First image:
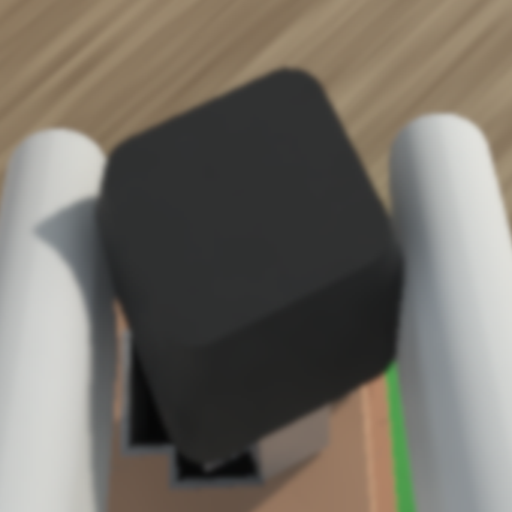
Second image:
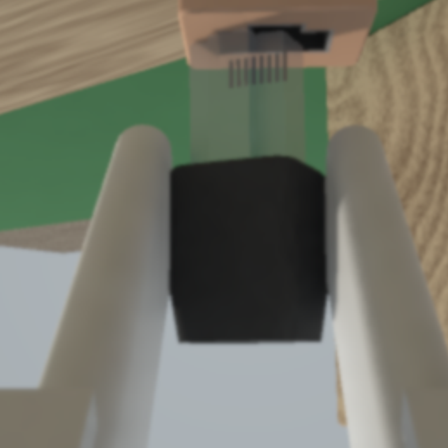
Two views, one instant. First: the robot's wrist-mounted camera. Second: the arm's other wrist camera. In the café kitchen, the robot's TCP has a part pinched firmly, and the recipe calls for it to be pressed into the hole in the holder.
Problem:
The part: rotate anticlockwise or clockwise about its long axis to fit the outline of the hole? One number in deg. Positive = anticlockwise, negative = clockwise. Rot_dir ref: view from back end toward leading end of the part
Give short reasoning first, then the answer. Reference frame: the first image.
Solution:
Across its leading end, its midline runs from (187, 424) to (335, 347)
Matched to the hole, that would run from (180, 389) to (344, 381)
So it's rolled about 23° anticlockwise
=> -23
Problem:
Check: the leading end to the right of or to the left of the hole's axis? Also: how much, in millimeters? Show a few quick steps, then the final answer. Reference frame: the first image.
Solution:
Leading end at (262, 385), hole at (214, 387)
Gap along the axis ≈ 0.2 mm
Pushed straight in, it lands at (262, 386)
Its miss has a component of 47.6 px to the right
Scale that way ≈ 14.2 px/mm
Offset = 47.6 / 14.2 = 3.4 mm
=> Right, 3.4 mm
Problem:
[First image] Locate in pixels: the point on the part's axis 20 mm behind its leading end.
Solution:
(253, 288)
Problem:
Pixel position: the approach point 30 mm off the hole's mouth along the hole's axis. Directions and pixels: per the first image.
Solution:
(185, 233)
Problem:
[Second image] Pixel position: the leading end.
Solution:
(246, 44)
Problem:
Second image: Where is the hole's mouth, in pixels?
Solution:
(275, 42)
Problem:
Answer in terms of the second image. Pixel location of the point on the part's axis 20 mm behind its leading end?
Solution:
(249, 213)
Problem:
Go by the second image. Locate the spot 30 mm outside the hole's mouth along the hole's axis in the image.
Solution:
(282, 298)
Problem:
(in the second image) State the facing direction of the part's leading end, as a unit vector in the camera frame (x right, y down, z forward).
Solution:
[-0.01, -0.99, 0.15]
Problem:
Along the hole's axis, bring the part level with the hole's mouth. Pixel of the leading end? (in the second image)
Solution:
(246, 42)
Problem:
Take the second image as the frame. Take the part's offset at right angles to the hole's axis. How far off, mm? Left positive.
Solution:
3.4 mm
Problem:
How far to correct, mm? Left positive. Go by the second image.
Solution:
-3.4 mm
